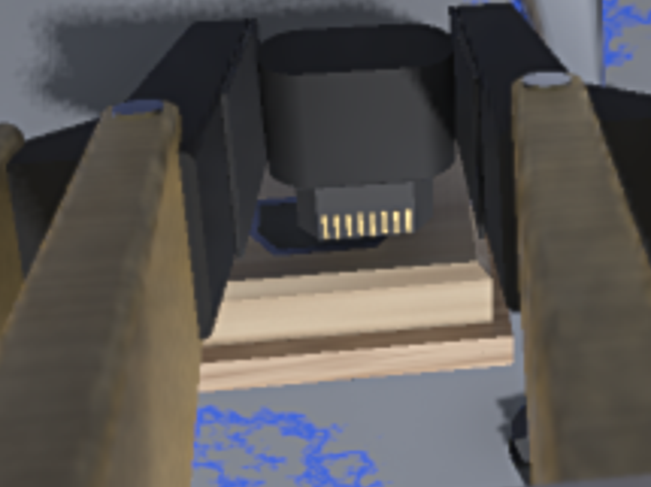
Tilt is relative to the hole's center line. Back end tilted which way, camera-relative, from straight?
Away from the camera.
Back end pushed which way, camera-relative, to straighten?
Toward the camera.
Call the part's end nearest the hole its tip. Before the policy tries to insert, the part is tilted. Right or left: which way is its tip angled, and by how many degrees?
Left, 2 degrees
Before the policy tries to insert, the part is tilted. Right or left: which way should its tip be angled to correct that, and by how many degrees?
Right, 2 degrees
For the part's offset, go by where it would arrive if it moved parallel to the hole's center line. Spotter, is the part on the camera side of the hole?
Yes
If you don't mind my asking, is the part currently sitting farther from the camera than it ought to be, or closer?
closer
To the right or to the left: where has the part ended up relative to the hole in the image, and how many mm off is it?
To the right, 5.7 mm
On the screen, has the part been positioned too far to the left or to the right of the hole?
It has been positioned too far to the right.
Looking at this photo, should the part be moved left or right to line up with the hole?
It should be moved left.
